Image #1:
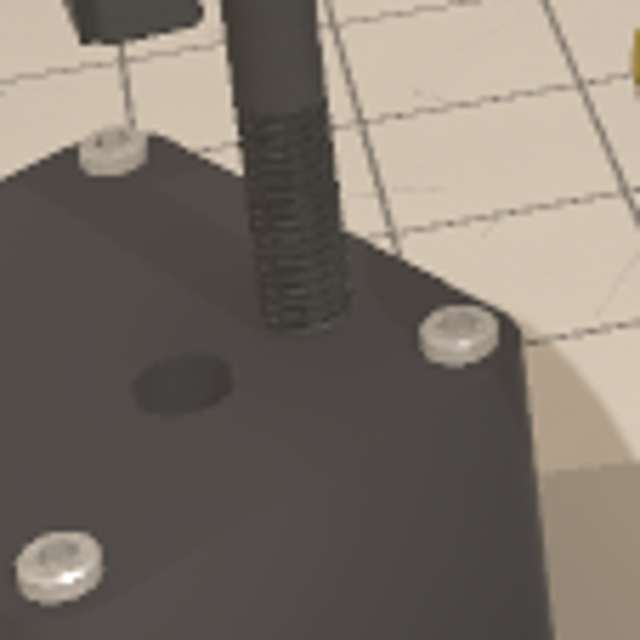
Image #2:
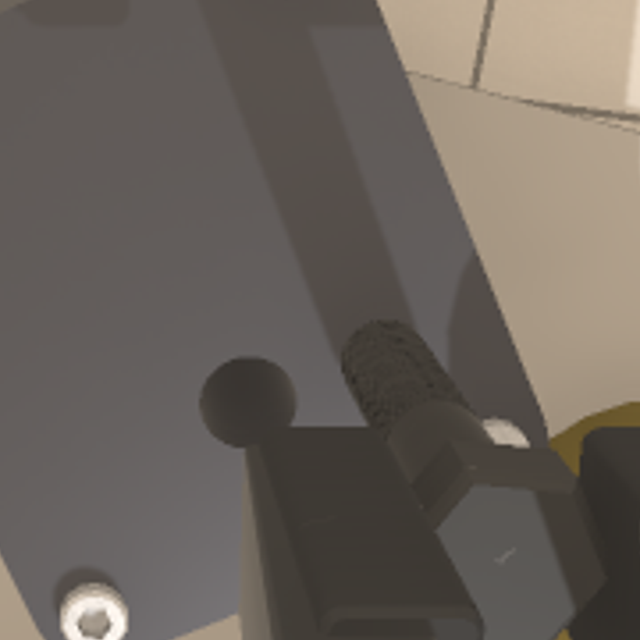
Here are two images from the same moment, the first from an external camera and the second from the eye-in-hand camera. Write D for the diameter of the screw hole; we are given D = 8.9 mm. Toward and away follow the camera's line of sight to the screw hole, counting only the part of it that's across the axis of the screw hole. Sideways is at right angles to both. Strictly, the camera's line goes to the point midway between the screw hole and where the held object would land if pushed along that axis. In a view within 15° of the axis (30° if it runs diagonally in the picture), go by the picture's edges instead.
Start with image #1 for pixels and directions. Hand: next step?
Shift the held bolt 11 mm left and 6 mm toward the camera. Then push it straight in.
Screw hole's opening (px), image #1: (183, 384)
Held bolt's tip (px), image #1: (307, 310)
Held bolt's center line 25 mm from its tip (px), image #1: (273, 44)
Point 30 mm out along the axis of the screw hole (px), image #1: (135, 56)
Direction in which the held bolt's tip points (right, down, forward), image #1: [0.08, 0.94, 0.32]
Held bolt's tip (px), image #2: (383, 360)
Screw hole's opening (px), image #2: (248, 403)
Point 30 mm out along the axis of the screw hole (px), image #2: (296, 548)
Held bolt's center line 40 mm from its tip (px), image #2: (506, 563)
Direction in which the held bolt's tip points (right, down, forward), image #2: [0.00, -0.24, 0.97]
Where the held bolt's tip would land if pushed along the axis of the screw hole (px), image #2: (380, 356)
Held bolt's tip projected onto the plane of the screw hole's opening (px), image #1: (309, 321)
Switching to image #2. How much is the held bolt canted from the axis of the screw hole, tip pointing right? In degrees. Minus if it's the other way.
0
